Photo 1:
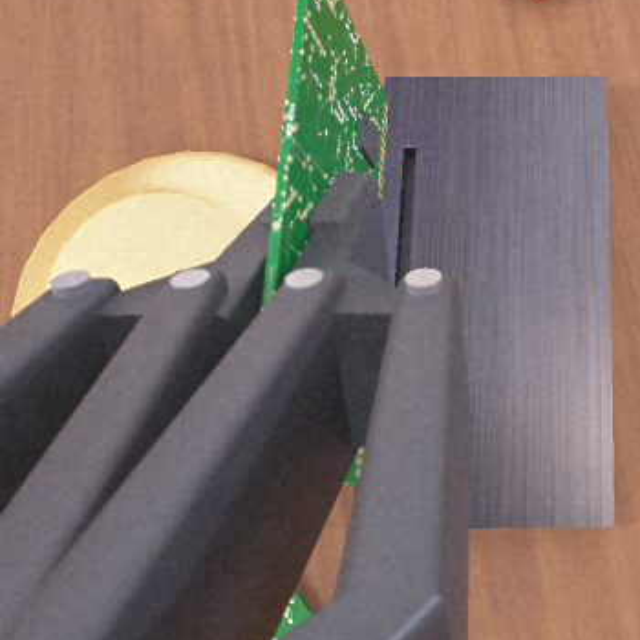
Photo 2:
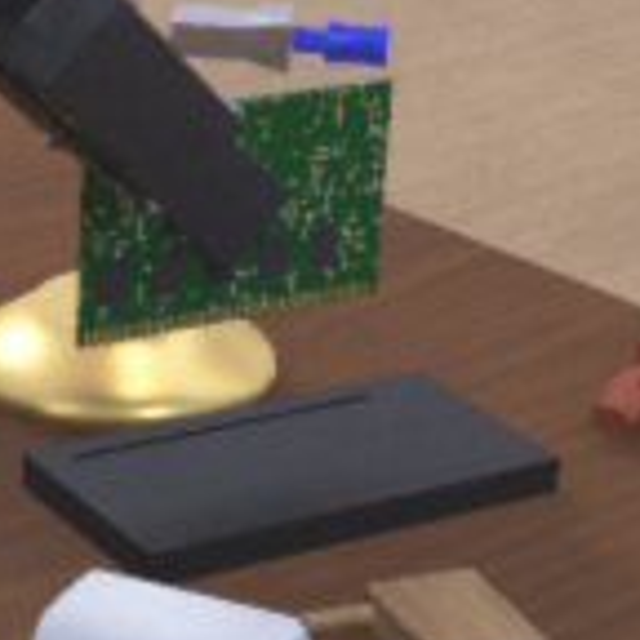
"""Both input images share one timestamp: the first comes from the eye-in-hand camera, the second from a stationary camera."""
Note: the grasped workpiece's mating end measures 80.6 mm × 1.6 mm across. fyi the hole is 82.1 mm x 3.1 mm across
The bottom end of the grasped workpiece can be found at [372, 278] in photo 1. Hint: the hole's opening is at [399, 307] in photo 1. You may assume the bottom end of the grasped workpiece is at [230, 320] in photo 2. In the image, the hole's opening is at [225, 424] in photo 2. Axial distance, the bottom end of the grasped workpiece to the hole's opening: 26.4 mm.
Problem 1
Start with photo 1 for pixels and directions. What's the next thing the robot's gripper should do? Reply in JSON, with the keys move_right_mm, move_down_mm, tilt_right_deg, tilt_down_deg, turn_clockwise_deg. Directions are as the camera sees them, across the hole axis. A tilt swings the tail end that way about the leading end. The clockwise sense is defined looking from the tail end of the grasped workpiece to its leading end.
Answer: {"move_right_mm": 0.0, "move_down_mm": -0.1, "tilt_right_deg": 0, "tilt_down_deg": 0, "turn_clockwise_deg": 0}
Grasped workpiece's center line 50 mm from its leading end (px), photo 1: [290, 188]
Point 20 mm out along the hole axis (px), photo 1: [379, 285]
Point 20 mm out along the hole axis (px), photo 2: [229, 346]
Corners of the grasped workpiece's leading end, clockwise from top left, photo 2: [82, 345], [365, 294], [369, 296], [85, 348]
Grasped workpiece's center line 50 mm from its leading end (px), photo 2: [242, 114]
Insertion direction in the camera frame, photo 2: [-0.07, 0.92, 0.38]
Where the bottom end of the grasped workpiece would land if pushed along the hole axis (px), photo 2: [224, 424]
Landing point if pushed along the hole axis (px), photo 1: [399, 307]
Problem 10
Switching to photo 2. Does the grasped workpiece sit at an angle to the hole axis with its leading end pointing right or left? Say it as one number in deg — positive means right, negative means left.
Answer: -0.4
